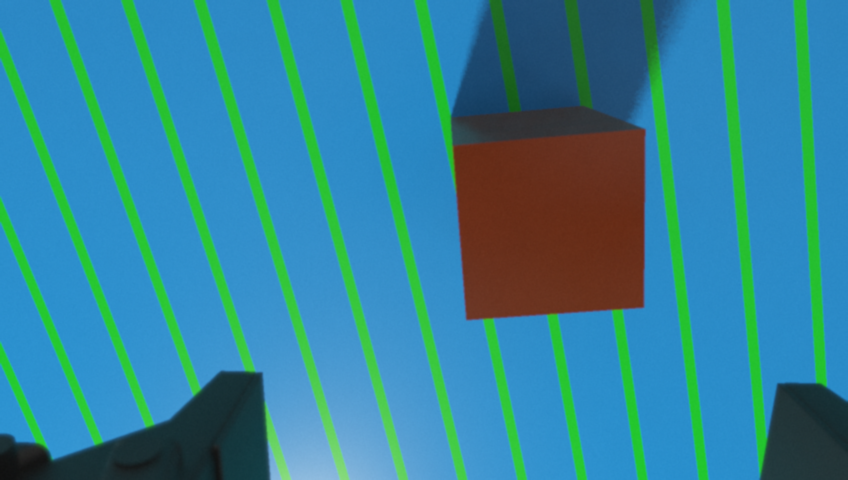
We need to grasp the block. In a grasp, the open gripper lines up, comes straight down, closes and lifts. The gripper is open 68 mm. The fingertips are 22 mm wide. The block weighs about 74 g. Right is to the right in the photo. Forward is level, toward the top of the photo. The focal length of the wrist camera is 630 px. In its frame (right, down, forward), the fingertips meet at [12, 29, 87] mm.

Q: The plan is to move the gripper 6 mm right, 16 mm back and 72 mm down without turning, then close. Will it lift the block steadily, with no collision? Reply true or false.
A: false
